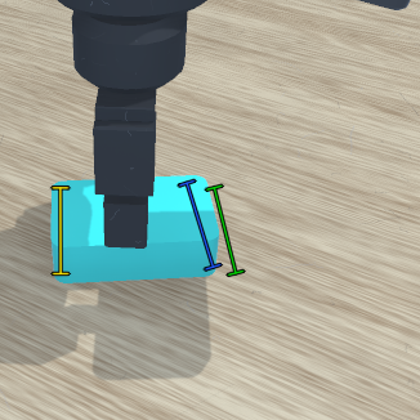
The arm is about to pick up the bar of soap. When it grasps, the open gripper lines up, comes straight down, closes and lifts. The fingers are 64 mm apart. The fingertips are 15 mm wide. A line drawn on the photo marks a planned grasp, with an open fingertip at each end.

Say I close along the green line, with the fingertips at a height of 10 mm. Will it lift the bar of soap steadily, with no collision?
No.
